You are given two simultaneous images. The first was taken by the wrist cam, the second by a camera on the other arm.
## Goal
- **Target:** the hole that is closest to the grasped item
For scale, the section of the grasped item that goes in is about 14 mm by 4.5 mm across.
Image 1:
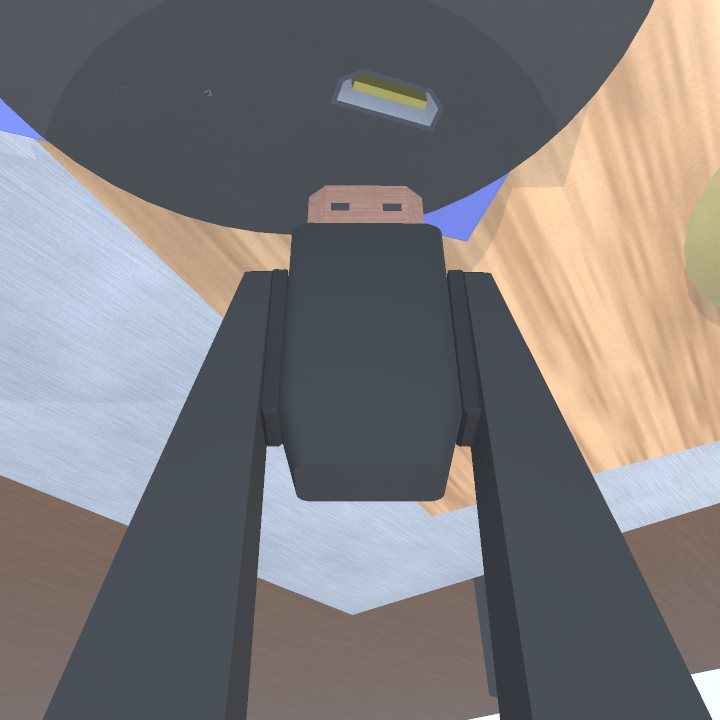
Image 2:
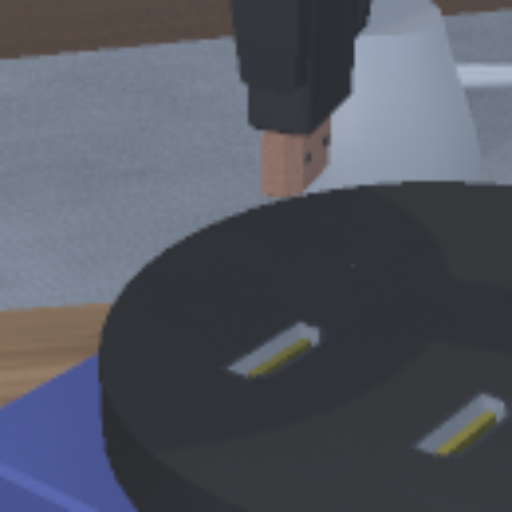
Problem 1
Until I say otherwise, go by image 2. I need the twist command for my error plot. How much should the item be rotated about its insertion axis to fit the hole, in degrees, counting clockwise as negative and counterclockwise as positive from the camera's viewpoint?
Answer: -18°
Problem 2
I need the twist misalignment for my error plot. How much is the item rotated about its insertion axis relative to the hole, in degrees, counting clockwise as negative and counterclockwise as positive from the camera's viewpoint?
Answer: 18°
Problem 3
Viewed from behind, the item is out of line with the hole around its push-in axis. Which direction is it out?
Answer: Counterclockwise
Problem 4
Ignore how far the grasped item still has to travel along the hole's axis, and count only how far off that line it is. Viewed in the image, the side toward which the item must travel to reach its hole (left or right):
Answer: Left
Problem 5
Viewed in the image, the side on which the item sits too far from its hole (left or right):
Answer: Right
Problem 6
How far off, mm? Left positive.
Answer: -2.4 mm
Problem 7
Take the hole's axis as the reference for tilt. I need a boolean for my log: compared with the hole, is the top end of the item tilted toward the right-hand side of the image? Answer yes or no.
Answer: yes
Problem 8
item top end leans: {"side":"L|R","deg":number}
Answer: {"side":"R","deg":2}
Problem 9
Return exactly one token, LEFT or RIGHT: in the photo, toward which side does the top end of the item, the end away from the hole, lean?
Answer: RIGHT
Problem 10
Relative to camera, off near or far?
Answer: Far
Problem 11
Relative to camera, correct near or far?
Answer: Near
